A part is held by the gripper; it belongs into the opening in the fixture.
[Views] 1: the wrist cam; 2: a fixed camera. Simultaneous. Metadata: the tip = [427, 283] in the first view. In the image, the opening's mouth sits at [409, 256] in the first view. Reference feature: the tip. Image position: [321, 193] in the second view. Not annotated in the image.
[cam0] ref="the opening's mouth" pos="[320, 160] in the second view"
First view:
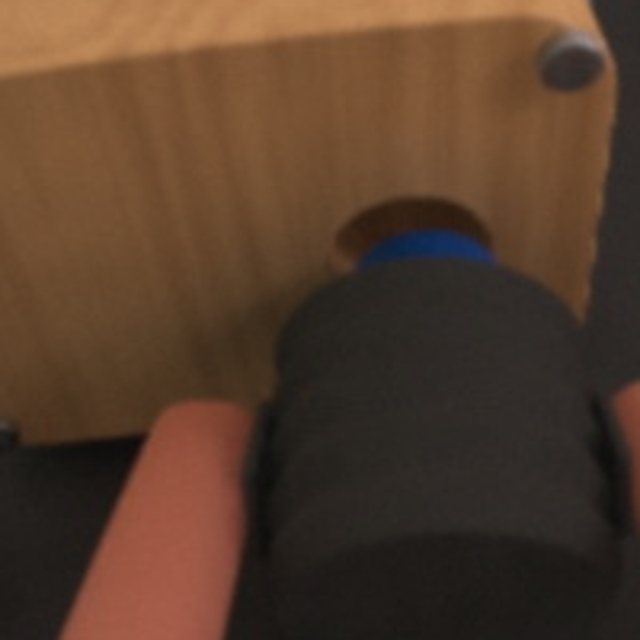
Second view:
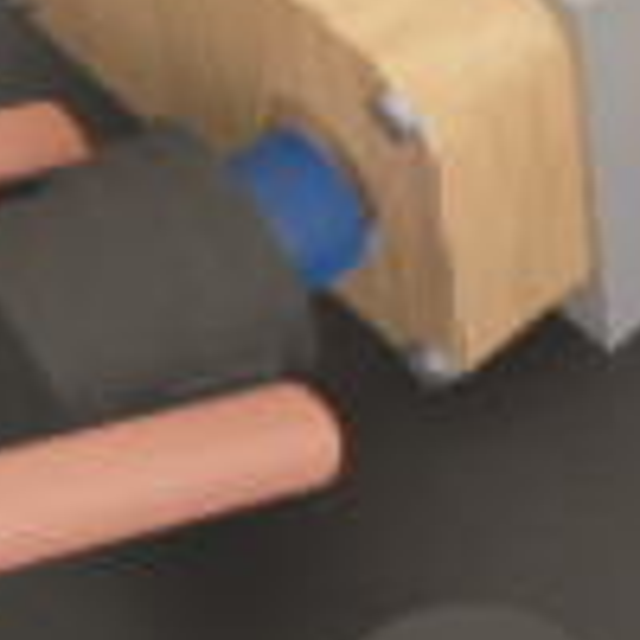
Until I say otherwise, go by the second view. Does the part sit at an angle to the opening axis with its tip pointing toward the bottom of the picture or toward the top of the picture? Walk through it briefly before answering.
Tip at [321, 193]
30 mm back along its center line: [94, 327]
If it were straight, that would be at [113, 353]
The difference has a component of 31.7 px toward the top of the picture
At about 9.21 px/mm, that's 31.7 / 9.21 = 3.4 mm
Its back end leans asin(3.4 / 30) = 7° that way, so its tip points toward the bottom of the picture
Final answer: Down
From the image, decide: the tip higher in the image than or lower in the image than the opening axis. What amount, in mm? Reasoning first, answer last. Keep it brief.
Tip at [321, 193], opening at [320, 160]
Gap along the axis ≈ 1.7 mm
Pushed straight in, it lands at [333, 185]
Its miss has a component of 27.0 px toward the bottom of the picture
Scale that way ≈ 9.03 px/mm
Offset = 27.0 / 9.03 = 3.0 mm
Final answer: Lower, 3.0 mm
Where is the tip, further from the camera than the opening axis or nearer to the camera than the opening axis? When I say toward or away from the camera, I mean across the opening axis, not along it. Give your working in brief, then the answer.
The second view: tip at [321, 193], opening at [320, 160]
The first view: tip at [427, 283], opening at [409, 256]
Let g be the gap along the axis, d the offset away from the second view's camera, and s the offset downward in the second view
s ≈ 3.0 mm
In the second view it looks 2.1 mm out along the axis: 0.95 g + 0.32 d = 2.1
In the first view it looks 1.5 mm across the axis (right is positive): -0.57 d + 0.82 s = 1.5
Solving: g = 1.6 mm, d = 1.7 mm
Final answer: Further
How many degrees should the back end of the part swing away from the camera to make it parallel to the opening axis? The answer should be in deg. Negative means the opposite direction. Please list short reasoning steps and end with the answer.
If it were straight, the part would be seen about 72° from end-on
It's seen about 72° from end-on
Its back end leans 72 - 72 = 0°
Final answer: 0
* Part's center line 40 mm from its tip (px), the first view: [445, 603]
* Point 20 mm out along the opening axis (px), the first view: [435, 402]
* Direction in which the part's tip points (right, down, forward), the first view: [-0.13, -0.73, 0.67]
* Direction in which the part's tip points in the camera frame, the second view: [0.76, -0.50, 0.43]
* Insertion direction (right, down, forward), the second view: [0.69, -0.59, 0.43]
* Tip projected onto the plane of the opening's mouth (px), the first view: [425, 272]
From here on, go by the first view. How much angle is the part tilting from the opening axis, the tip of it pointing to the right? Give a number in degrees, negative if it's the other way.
+6
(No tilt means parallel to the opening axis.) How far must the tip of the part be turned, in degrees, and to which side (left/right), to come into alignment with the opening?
6 degrees, left
